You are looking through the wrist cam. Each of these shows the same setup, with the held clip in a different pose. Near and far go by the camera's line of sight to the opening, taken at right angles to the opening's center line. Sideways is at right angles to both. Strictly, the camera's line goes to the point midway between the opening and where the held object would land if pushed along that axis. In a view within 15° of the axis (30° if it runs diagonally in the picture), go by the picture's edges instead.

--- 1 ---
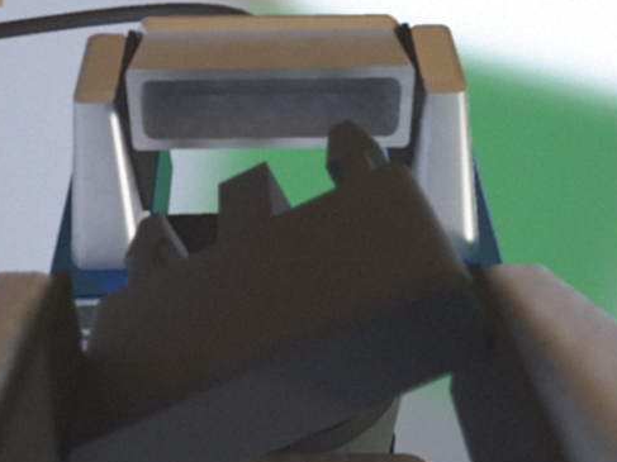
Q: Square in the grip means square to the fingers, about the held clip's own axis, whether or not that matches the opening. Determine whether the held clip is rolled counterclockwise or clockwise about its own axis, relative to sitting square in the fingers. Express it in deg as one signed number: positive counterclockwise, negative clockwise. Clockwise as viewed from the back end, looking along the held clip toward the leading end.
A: +26.2
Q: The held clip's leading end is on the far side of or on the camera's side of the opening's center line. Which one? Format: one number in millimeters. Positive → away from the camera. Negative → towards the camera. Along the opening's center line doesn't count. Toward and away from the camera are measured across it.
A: +8.1
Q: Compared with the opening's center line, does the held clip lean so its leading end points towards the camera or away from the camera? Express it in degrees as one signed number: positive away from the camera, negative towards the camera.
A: +1.6
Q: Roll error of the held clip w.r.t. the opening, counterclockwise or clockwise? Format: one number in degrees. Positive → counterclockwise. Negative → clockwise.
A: +26.2
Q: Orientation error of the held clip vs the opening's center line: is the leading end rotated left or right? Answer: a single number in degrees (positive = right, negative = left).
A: -2.9
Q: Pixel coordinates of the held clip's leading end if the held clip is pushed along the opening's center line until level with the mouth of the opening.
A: (255, 159)
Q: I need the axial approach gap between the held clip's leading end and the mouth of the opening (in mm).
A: 10.6 mm

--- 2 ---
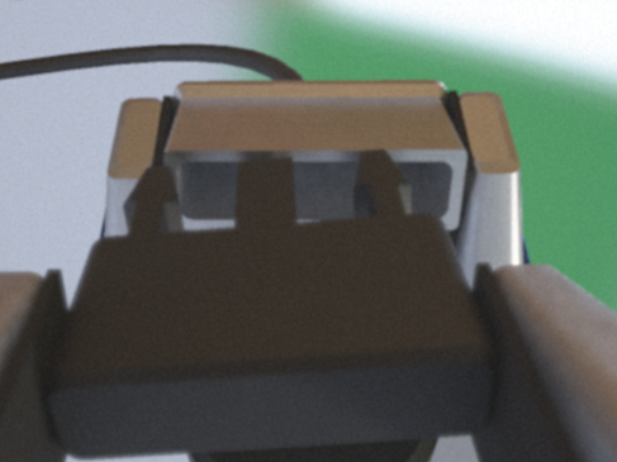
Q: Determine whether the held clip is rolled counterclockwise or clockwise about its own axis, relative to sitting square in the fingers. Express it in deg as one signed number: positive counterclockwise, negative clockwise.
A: +4.1
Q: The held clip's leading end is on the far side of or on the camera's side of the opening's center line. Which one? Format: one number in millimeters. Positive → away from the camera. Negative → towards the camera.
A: -1.8
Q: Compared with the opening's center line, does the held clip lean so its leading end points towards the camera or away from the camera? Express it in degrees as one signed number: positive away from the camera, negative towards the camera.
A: -0.9
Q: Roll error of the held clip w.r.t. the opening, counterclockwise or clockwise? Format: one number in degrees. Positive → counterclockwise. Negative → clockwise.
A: +4.1
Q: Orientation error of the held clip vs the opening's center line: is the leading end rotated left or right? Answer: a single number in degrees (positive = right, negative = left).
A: -1.5
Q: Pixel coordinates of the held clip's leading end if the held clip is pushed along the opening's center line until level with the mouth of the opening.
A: (267, 180)
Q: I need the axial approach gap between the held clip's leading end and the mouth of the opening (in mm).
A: 0.9 mm

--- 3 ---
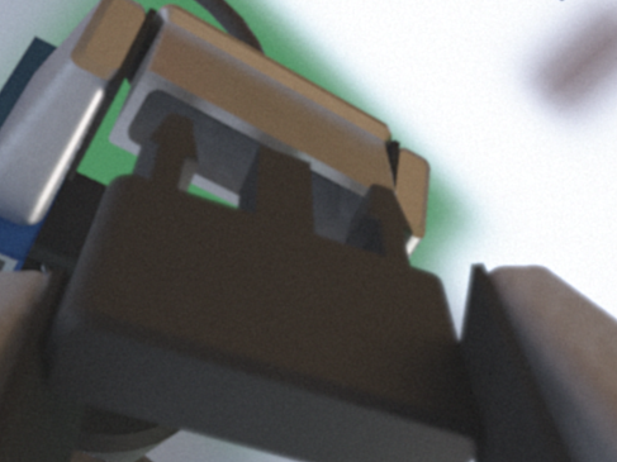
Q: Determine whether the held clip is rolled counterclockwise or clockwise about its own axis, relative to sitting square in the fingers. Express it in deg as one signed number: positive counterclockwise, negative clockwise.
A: -22.0
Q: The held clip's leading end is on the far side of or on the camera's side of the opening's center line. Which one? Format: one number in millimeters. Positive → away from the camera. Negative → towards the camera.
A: -2.3
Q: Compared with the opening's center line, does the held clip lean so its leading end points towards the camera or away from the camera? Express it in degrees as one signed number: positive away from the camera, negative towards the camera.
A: 0.0
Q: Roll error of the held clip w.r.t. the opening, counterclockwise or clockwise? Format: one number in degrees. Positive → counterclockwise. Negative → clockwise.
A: +9.6
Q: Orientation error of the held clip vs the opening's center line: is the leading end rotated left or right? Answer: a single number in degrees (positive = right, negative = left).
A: 0.0
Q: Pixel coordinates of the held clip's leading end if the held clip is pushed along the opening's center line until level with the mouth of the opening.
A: (274, 160)
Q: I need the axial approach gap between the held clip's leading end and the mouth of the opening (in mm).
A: 3.7 mm

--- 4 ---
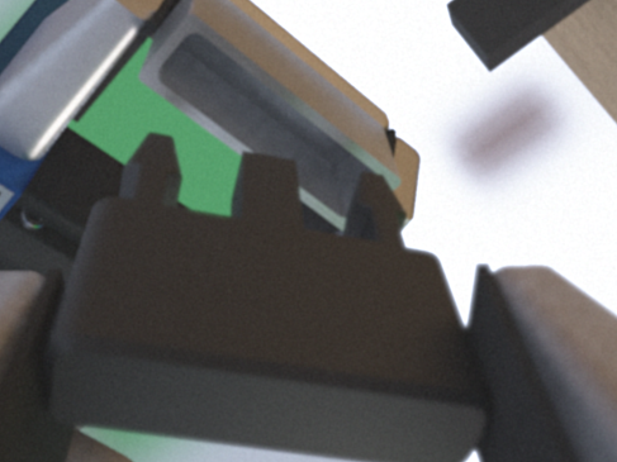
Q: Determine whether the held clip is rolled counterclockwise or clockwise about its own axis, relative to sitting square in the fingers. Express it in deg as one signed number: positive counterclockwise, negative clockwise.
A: -13.3
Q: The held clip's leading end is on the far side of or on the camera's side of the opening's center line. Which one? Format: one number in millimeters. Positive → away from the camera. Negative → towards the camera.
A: +2.0
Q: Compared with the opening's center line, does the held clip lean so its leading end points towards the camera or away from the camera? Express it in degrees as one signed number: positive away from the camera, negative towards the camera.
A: -1.6
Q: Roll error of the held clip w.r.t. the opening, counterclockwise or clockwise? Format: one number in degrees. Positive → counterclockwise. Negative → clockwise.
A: +27.8
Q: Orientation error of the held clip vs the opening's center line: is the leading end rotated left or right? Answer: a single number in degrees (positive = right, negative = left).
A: -1.0
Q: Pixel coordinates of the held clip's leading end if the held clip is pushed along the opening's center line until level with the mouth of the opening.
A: (262, 144)
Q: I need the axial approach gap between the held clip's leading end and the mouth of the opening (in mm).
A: 10.4 mm

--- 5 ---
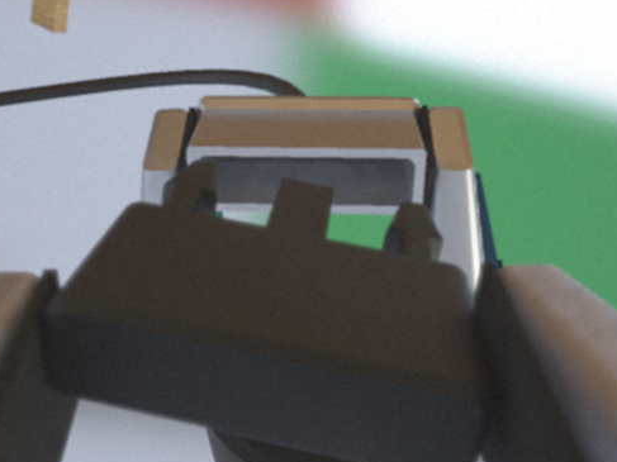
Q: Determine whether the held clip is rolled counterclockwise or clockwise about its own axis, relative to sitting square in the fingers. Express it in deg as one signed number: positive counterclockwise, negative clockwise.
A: -9.3
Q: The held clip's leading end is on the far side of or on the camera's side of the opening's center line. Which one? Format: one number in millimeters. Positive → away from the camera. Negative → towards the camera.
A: -8.4
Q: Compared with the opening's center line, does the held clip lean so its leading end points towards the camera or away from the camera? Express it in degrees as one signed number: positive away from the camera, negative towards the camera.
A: +3.7
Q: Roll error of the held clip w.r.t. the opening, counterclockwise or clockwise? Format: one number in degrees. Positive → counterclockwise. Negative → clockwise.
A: -9.1
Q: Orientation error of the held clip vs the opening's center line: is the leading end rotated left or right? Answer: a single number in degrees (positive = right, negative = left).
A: +4.7
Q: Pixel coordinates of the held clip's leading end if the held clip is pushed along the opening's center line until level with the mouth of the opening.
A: (307, 136)
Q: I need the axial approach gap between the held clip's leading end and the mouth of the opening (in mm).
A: 25.3 mm

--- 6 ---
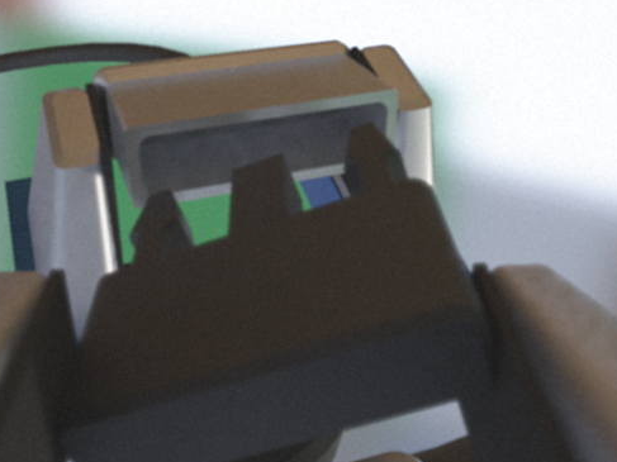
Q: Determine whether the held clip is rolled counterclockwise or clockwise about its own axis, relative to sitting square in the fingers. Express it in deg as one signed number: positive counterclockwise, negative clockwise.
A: +19.7
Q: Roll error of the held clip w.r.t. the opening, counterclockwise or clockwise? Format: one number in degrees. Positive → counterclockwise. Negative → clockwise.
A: +19.7
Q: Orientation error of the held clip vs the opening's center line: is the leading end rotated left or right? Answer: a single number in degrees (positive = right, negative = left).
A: +16.6
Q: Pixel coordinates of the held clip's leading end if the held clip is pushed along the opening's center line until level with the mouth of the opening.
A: (250, 160)
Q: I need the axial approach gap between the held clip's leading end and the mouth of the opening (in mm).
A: 7.6 mm

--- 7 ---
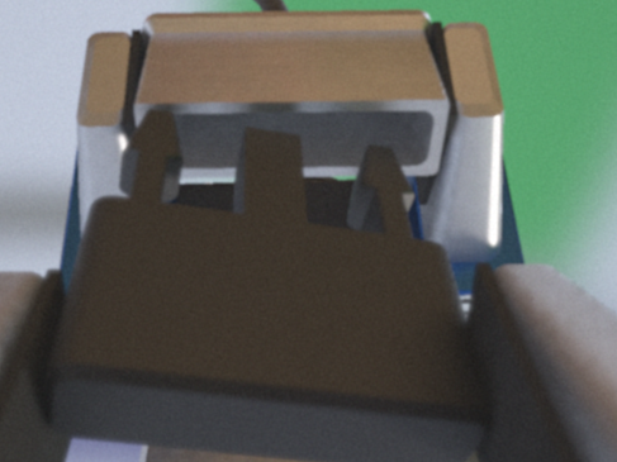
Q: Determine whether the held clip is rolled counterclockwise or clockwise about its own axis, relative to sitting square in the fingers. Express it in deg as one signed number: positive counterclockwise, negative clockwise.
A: -12.2
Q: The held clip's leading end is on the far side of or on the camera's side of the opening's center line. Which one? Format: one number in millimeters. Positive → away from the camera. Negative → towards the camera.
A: +0.1
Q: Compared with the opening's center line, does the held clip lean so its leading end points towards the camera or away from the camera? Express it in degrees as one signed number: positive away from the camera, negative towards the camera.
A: 0.0
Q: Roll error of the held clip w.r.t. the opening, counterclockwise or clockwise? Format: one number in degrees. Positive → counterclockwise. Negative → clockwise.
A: -12.2
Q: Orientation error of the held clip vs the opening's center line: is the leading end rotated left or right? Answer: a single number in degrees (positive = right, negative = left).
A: 0.0
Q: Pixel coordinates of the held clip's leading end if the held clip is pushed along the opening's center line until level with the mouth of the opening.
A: (267, 142)
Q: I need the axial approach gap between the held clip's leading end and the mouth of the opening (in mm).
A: 2.2 mm
